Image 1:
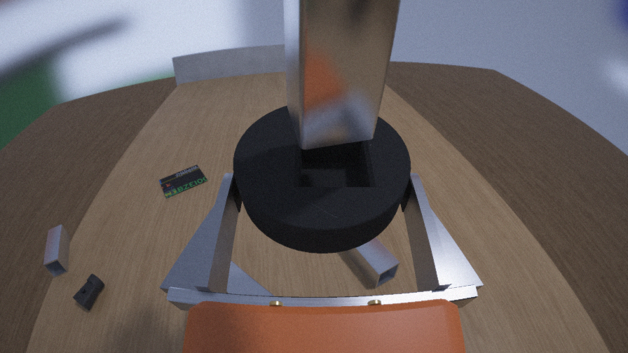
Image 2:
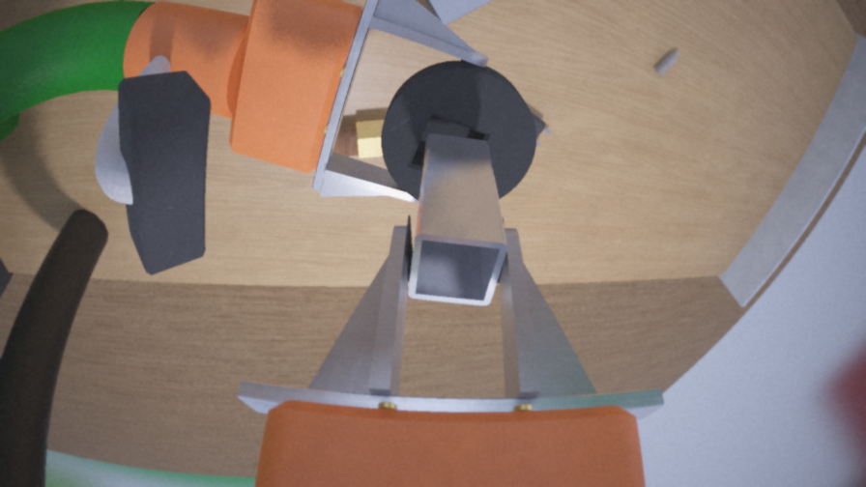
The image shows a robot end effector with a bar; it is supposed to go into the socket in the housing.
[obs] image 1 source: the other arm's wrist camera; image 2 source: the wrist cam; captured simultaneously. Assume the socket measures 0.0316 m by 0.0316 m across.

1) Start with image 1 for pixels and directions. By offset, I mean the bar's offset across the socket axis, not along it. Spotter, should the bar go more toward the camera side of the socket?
Yes

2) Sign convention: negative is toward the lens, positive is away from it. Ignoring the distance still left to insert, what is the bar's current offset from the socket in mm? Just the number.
0.9

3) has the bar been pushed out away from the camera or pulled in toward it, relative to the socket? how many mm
pushed out away from the camera, 0.9 mm

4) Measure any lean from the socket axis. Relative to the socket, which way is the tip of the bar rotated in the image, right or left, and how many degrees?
Left, 2 degrees

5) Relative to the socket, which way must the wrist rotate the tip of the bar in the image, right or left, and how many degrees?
Right, 2 degrees

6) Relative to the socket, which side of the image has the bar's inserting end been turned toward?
Left

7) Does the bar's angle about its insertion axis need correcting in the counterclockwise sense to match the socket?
No.

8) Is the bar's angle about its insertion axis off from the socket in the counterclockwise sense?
Yes.

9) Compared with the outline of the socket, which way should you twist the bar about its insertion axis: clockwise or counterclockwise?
Twist it clockwise.

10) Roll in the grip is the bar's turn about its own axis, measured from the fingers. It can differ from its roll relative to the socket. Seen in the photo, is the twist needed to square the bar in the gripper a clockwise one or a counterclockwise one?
It's a counterclockwise twist.

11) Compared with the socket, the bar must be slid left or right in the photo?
Right
